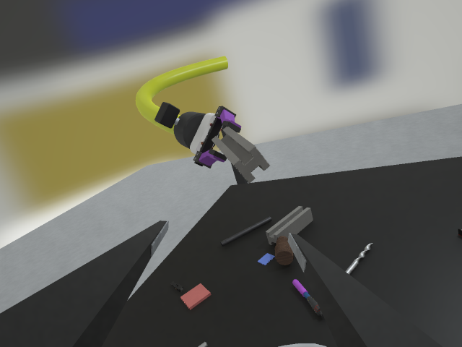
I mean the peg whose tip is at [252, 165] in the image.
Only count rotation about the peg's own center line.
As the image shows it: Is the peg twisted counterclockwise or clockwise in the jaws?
clockwise
